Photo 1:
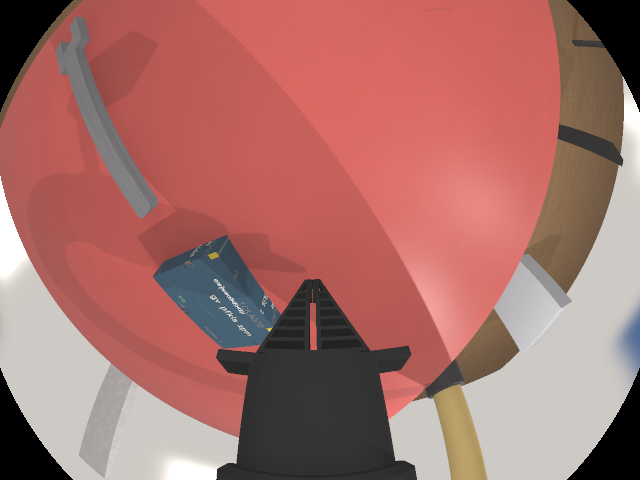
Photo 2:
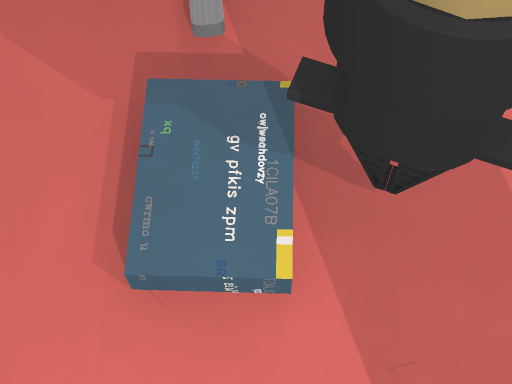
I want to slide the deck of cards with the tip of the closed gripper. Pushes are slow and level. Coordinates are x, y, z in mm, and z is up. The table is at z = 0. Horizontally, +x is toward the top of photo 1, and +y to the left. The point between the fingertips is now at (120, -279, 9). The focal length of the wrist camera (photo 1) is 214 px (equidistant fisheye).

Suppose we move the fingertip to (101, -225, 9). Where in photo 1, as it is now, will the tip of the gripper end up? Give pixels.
(242, 299)

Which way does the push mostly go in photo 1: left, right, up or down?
left

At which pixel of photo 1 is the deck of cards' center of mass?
(222, 304)

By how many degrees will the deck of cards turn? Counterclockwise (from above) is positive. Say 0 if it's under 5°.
0

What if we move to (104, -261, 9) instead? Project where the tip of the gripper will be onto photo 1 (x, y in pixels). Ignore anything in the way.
(289, 297)

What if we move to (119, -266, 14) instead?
(293, 287)

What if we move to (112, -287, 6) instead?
(324, 286)

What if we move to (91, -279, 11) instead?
(313, 311)
